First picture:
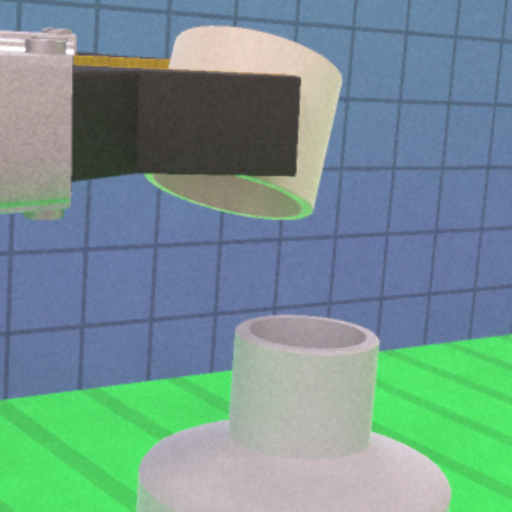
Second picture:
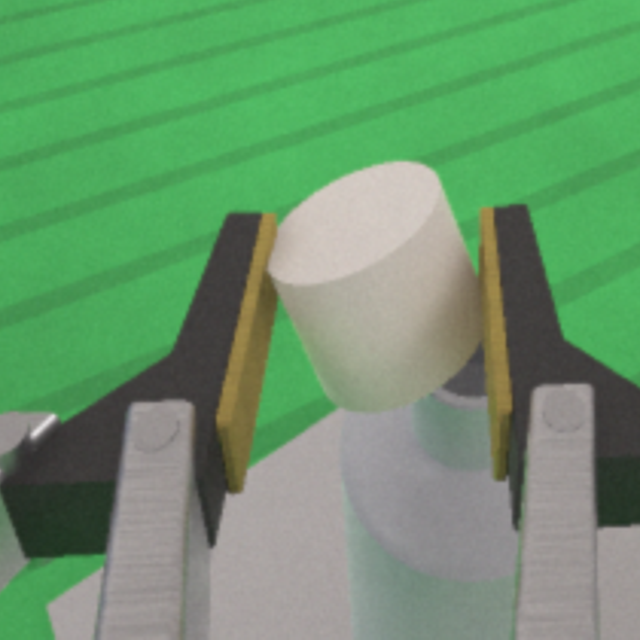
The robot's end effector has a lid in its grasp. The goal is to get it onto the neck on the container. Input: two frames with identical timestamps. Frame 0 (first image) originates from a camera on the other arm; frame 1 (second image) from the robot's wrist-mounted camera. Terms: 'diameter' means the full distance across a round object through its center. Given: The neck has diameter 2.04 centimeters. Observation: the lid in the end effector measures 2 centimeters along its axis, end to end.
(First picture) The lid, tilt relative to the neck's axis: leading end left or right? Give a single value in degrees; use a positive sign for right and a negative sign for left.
-8.5
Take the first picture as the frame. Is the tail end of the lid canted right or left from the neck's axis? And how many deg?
8.5 deg right
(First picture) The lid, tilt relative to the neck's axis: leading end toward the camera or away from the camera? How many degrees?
22.1 deg toward
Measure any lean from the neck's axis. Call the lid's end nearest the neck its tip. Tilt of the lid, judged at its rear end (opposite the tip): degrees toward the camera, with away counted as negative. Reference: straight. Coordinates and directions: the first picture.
-22.1°
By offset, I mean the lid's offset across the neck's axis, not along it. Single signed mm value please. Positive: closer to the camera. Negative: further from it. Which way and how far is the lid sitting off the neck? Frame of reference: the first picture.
-8.5
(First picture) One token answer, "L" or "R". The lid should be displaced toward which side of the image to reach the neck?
R
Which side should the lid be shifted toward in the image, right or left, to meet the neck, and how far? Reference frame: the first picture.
Right, 12.9 mm
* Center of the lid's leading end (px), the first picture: (227, 193)
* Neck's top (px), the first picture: (307, 332)
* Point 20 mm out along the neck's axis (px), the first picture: (319, 192)
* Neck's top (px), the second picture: (472, 349)
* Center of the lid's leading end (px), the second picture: (405, 337)
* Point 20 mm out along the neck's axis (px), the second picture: (475, 259)
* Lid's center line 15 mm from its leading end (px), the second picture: (367, 250)
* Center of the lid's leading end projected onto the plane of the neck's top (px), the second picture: (406, 419)
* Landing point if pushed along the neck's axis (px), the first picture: (219, 311)
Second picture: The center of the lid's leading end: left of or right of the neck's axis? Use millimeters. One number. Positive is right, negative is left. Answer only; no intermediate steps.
-10.2
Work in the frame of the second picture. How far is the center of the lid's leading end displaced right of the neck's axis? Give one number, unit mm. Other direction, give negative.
-10.2
